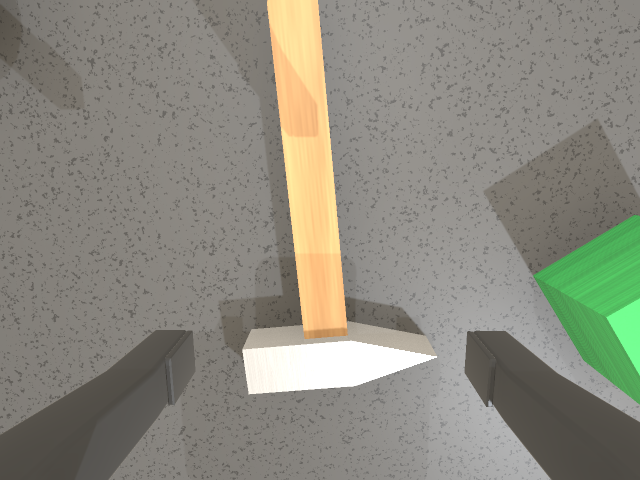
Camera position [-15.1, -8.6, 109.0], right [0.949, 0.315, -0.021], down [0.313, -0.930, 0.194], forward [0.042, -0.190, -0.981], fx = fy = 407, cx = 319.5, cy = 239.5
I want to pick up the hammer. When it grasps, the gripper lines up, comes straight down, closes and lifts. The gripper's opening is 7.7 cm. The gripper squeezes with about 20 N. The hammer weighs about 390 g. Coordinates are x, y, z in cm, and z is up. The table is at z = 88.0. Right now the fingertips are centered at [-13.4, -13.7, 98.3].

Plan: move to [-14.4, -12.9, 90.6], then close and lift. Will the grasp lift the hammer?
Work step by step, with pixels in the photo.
Open fingertips: [232, 254] and [397, 254]
Their height above the table: 2.6 cm
Way in: clear.
Between the pads: nothing. They close 0.8 cm short of it.
Answer: No.
